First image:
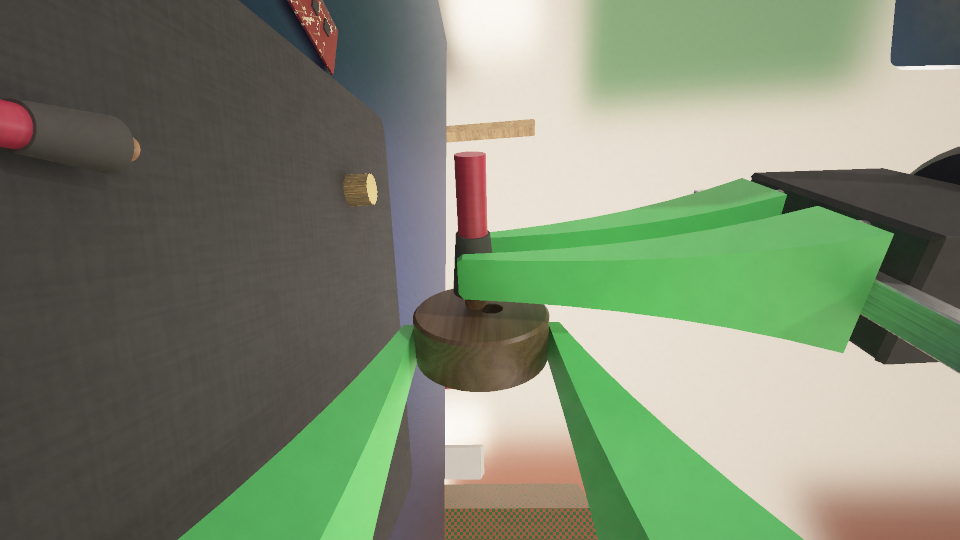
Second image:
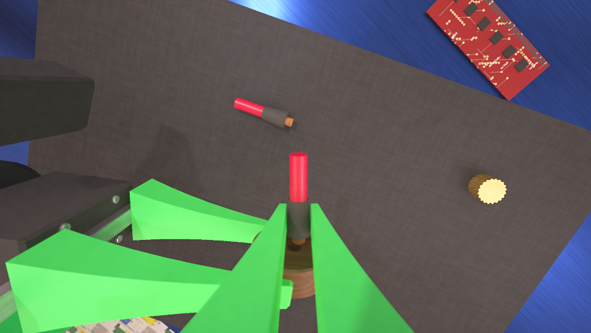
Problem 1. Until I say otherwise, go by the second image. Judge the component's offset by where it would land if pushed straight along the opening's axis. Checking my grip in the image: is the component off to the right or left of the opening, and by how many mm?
Right, 2.1 mm
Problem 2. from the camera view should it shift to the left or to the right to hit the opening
to the left
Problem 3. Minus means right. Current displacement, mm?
-2.1 mm
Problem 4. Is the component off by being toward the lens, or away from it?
Away from the lens, 5.2 mm.
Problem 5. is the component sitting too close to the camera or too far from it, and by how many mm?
too far from the camera, 5.2 mm
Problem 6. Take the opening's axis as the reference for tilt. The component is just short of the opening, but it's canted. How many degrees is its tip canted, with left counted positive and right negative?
-5°
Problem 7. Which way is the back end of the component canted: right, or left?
It's canted left.
